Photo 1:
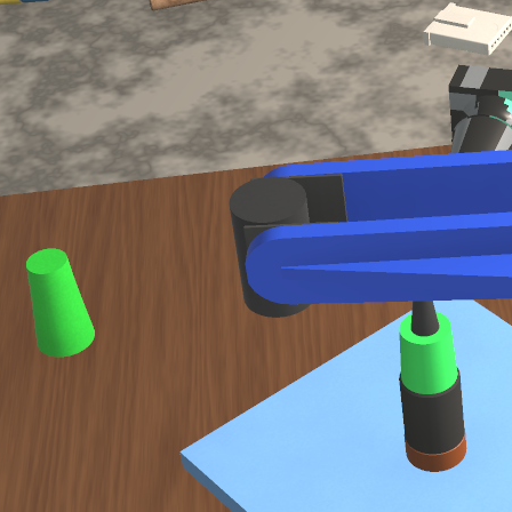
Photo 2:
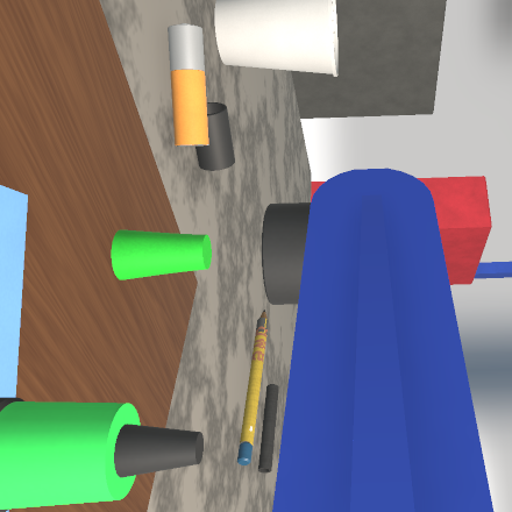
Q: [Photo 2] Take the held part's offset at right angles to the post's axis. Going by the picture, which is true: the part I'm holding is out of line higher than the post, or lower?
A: higher

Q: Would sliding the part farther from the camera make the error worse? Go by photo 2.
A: Yes
